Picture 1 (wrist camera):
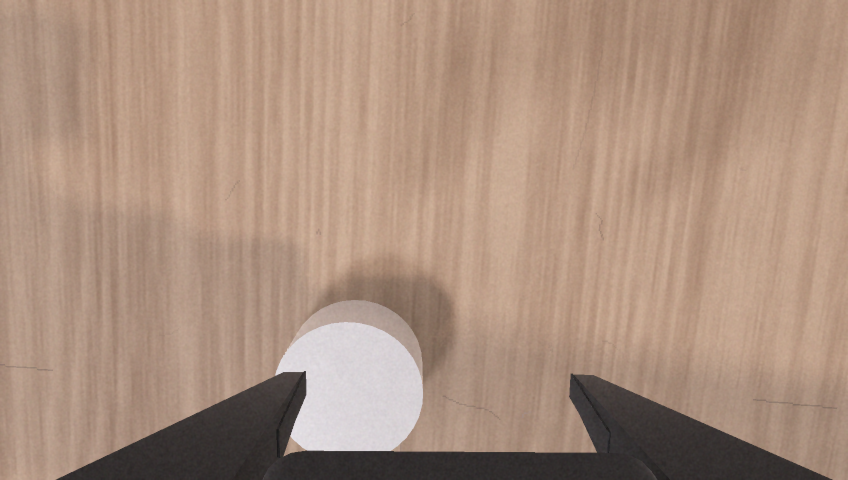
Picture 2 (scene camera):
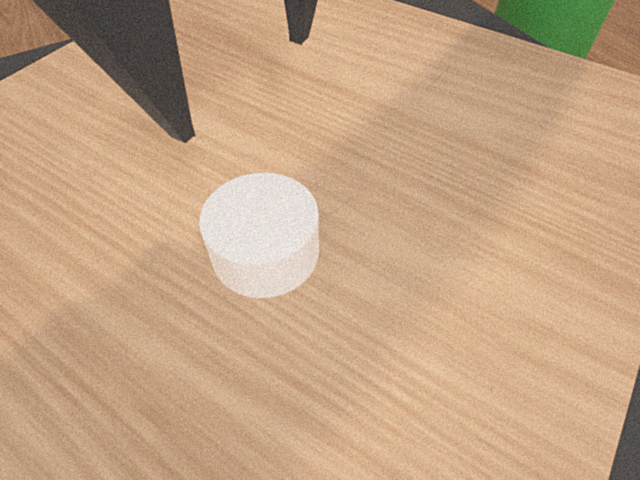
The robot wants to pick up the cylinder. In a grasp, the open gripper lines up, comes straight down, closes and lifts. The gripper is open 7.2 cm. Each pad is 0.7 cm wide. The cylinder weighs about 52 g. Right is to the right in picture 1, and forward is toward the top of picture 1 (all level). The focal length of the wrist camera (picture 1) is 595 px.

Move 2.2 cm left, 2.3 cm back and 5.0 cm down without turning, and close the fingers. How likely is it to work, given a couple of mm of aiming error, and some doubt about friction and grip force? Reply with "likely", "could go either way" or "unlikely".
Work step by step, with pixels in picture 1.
Open fingertips: [272, 387] and [471, 388]
Their height above the table: 1.8 cm
Way in: clear.
The fingers overlap it by 0.9 cm from their tips.
Width at the pads: 5.1 cm
Once gripped, the pads press on it head-on.
Weight: about 52 g
Center of mass: [352, 378], 0.2 cm horizontally from the middle of where it's gripped
The pads can hold that.
Answer: likely

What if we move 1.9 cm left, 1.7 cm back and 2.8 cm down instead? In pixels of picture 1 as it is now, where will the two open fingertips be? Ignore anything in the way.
[264, 396] and [486, 398]

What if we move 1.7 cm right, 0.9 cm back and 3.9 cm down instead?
[377, 359] and [588, 361]

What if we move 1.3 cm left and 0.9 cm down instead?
[266, 370] and [517, 373]

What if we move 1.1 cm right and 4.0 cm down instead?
[361, 334] and [573, 336]
